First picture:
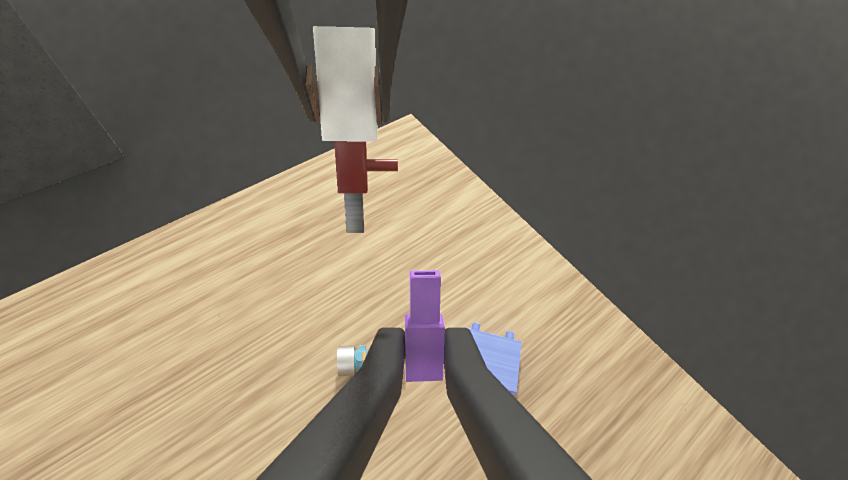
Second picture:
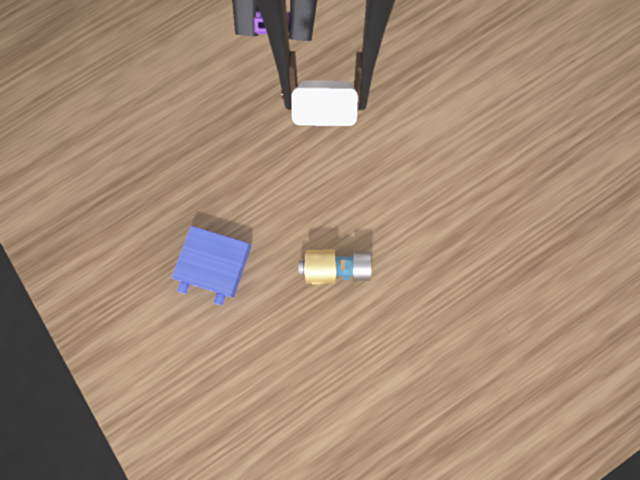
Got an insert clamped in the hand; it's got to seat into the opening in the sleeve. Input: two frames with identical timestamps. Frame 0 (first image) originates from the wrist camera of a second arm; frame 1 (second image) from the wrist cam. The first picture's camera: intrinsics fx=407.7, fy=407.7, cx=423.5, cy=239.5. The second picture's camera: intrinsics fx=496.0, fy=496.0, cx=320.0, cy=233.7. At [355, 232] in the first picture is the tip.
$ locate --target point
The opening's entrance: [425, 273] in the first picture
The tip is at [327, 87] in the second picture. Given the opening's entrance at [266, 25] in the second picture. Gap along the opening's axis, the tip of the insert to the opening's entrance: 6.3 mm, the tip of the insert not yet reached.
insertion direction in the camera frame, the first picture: [-0.01, 0.94, 0.34]
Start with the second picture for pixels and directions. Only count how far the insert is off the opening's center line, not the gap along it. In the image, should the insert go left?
Yes
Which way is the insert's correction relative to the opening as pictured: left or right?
Left
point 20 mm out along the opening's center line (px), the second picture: [259, 27]
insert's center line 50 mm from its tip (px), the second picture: [325, 102]
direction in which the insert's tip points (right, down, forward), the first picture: [-0.02, 0.91, 0.41]
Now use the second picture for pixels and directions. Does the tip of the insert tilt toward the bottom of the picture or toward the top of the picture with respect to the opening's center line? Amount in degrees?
down, 4 degrees
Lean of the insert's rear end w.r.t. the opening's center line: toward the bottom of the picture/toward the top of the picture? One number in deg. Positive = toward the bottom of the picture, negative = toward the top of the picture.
-4
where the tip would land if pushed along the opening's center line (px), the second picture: [327, 85]
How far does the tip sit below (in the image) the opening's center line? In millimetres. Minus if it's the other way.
+21.3
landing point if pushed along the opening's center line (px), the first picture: [356, 249]
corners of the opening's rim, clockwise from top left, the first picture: [414, 271], [435, 271], [435, 274], [414, 274]
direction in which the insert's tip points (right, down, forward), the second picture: [0.02, -0.36, 0.93]
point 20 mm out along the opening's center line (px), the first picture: [425, 210]
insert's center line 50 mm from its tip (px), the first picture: [347, 76]
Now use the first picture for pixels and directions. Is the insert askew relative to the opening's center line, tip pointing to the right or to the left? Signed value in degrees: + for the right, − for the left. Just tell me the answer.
0
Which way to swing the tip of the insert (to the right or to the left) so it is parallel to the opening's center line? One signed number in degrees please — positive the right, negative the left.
0
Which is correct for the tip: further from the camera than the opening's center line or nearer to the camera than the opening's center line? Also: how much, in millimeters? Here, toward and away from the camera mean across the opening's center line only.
further, 21.5 mm
